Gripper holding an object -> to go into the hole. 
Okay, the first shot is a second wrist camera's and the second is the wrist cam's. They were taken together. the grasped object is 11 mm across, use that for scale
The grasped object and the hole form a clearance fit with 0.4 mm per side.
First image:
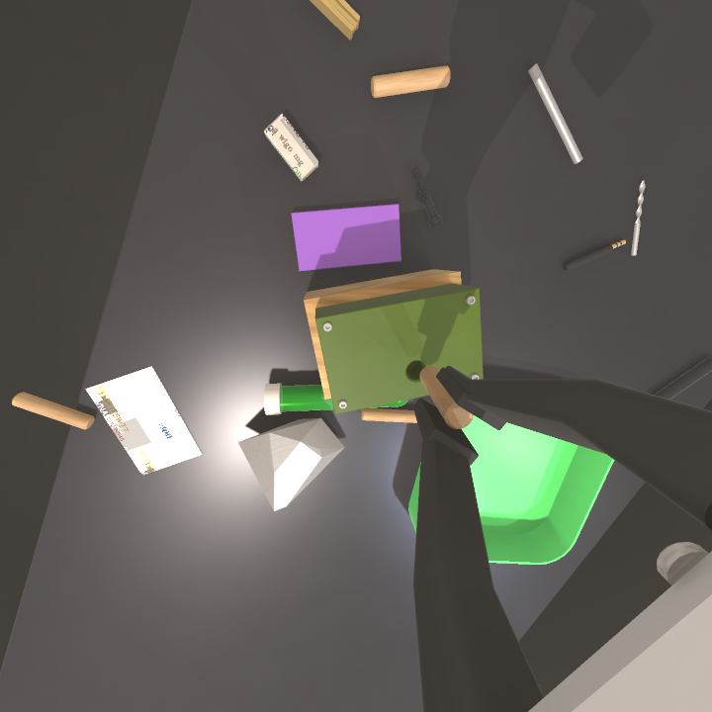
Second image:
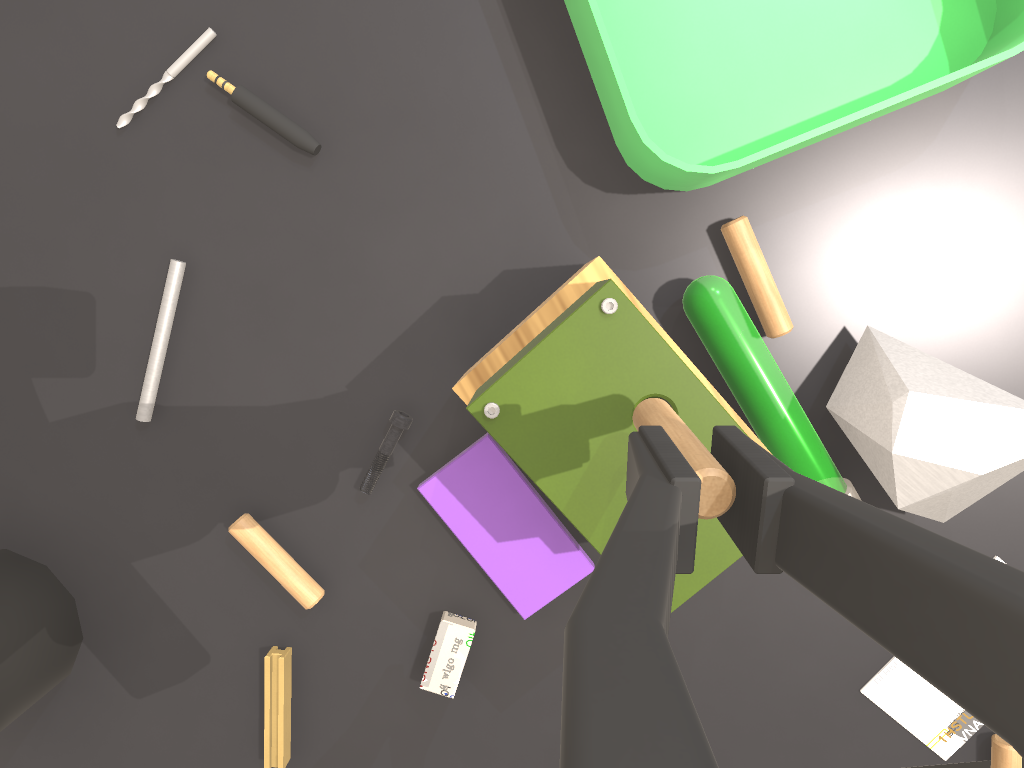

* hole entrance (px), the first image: [417, 370]
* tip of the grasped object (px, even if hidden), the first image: [429, 374]
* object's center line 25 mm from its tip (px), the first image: [441, 391]
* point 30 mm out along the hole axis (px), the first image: [435, 391]
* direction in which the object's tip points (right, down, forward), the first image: [0.00, -0.26, 0.97]
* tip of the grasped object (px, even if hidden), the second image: [651, 415]
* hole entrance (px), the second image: [654, 416]
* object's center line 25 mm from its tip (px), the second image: [675, 448]
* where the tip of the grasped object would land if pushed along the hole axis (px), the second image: [644, 408]
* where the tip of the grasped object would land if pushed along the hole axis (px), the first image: [423, 368]

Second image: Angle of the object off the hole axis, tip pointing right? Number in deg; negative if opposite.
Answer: -1.7

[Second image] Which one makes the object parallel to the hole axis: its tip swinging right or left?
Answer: right

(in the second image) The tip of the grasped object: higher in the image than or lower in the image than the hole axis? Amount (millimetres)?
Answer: higher, 2.3 mm

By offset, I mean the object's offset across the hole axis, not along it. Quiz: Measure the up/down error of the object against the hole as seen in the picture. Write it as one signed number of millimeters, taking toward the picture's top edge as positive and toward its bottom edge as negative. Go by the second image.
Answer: +2.3 mm

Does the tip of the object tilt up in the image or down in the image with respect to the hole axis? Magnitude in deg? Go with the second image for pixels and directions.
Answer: up, 6.7°

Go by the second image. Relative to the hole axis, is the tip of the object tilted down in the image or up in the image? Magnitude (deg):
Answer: up, 6.7°

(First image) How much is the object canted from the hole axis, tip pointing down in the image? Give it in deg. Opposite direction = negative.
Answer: 2.2

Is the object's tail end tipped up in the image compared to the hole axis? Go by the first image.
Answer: yes
